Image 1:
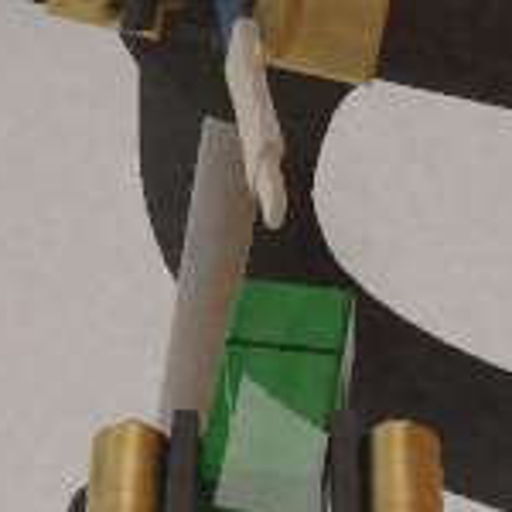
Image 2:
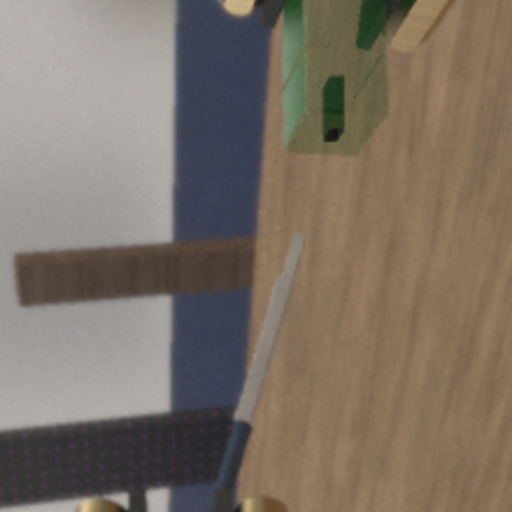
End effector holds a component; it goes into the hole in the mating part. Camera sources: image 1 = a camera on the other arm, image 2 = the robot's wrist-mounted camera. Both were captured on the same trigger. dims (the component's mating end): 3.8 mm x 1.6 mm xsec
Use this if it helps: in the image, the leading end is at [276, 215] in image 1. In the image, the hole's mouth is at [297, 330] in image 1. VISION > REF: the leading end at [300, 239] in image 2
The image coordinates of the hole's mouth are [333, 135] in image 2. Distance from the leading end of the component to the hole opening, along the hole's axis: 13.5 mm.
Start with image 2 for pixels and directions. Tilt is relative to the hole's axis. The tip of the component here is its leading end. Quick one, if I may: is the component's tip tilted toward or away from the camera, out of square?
Away

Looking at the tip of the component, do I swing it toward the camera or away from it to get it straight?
Toward

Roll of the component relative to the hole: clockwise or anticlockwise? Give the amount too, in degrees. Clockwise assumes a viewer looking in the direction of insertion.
Hard to tell from this view: probably between 6° anticlockwise and 37° anticlockwise. A closer look or another angle would help.

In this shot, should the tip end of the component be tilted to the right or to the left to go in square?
It should be tilted to the left.

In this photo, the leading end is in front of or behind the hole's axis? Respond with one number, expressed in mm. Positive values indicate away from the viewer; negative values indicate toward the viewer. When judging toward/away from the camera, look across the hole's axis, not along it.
1.2

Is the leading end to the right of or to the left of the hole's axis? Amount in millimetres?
4.7 mm left

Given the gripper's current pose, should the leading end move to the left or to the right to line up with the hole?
Right

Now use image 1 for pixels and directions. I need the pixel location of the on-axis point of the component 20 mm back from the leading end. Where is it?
[249, 88]

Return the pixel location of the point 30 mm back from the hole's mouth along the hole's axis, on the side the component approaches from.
[338, 130]

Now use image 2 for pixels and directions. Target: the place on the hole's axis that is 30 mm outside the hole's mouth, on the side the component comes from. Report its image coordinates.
[335, 356]

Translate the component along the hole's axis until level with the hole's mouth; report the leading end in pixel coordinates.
[299, 140]

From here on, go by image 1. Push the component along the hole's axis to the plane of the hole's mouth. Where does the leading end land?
[255, 309]
